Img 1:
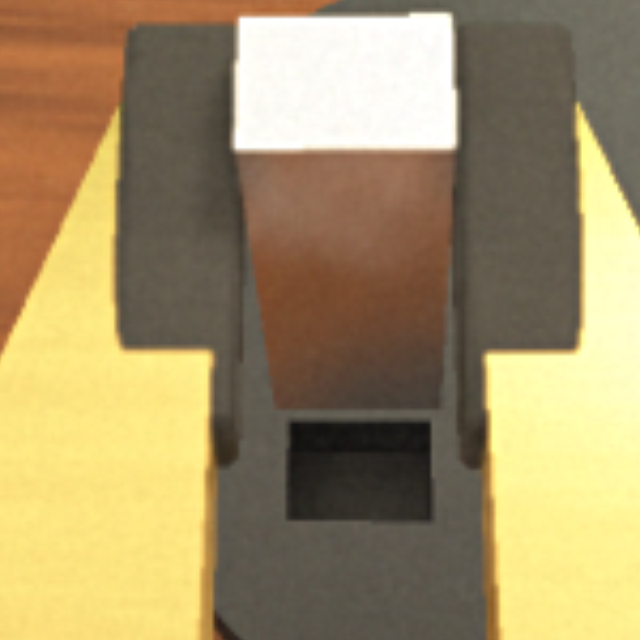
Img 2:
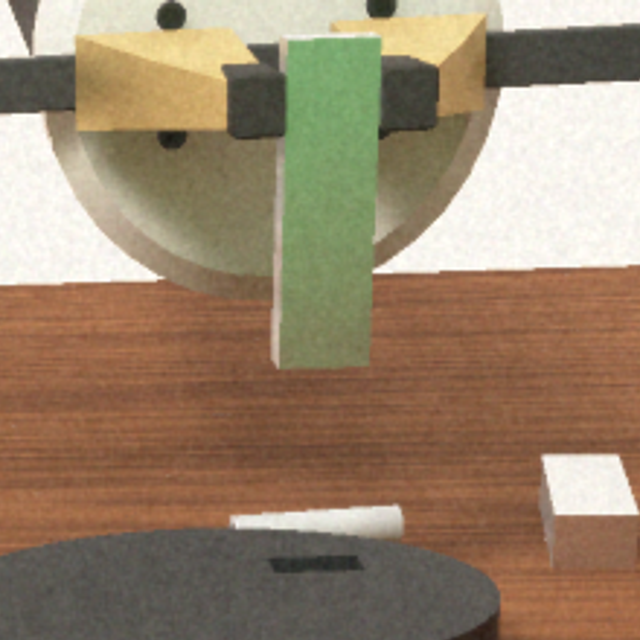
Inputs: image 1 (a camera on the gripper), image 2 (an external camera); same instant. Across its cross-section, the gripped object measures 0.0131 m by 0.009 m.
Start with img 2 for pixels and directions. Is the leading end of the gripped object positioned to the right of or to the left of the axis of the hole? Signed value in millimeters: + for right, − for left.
-0.1
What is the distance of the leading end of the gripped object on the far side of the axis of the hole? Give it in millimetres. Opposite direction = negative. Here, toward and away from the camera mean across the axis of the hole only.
+0.2
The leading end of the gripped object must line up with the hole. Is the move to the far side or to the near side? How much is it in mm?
Near side, 0.2 mm
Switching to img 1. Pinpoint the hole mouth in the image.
[359, 470]
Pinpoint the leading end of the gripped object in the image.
[357, 354]
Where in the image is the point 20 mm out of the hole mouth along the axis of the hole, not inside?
[357, 396]
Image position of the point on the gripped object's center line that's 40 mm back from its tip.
[346, 124]
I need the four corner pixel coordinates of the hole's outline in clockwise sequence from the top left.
[287, 420], [430, 421], [433, 522], [285, 520]
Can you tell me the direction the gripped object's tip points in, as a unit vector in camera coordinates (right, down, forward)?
[0.06, 0.55, 0.83]
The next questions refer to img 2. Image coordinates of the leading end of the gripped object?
[319, 362]
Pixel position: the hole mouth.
[316, 564]
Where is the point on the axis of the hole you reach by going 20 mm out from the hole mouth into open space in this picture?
[318, 432]
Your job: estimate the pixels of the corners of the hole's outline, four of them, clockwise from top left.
[267, 558], [356, 555], [365, 570], [274, 573]
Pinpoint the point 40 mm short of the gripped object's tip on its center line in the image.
[329, 78]
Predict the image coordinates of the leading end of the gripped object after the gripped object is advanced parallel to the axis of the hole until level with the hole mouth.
[315, 563]
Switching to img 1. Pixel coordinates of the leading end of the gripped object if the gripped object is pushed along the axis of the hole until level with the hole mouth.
[359, 472]
